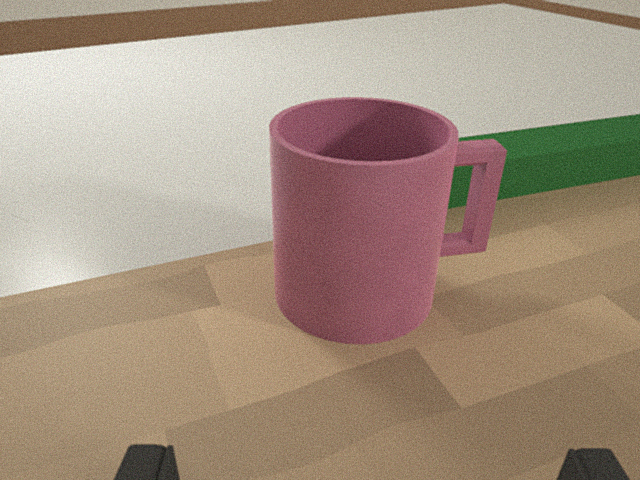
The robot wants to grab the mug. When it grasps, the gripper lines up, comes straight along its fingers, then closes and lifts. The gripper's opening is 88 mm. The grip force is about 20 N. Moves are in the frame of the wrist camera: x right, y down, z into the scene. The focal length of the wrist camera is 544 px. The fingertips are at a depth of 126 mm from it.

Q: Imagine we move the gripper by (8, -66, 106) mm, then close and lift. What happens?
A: It slips out as the fingers close.
